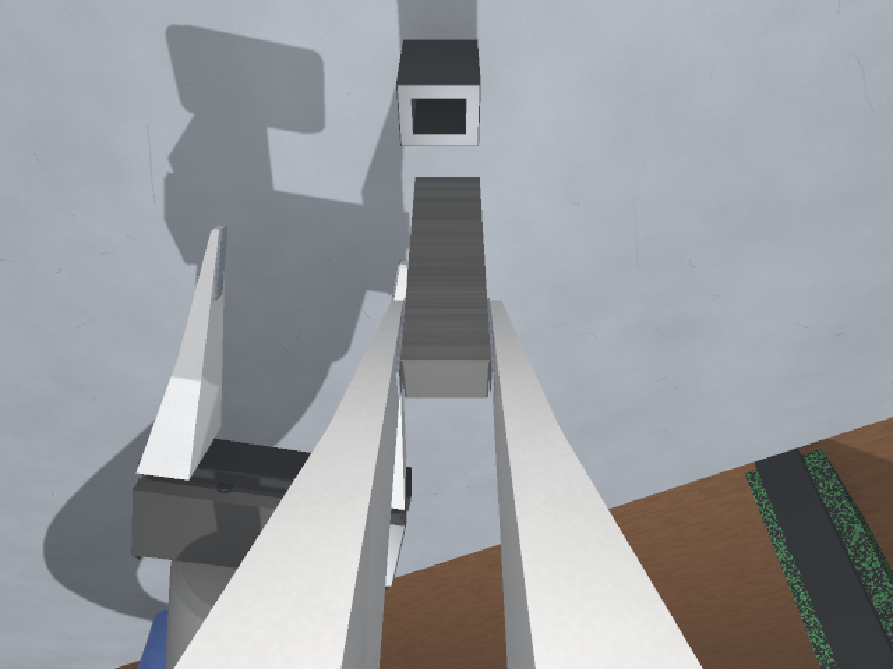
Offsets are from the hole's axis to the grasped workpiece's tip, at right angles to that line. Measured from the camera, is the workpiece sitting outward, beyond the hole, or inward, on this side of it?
Outward
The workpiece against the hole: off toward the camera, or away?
away
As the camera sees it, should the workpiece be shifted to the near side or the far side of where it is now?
the near side
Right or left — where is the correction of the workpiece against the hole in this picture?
Left
